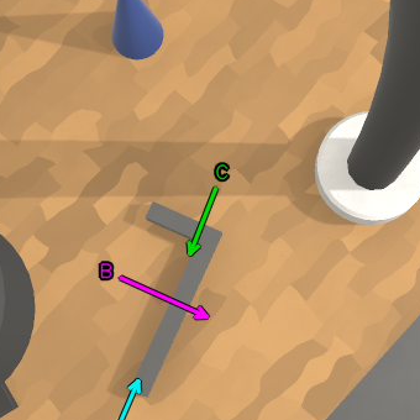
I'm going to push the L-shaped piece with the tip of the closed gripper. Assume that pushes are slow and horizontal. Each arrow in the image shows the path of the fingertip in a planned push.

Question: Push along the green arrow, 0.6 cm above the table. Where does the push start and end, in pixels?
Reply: From (215, 188) to (190, 253)

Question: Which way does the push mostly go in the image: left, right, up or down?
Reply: down

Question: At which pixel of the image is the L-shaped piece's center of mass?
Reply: (176, 288)

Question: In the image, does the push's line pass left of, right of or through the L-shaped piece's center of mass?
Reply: Through it

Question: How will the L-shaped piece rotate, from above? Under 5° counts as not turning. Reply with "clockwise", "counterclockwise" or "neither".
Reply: neither
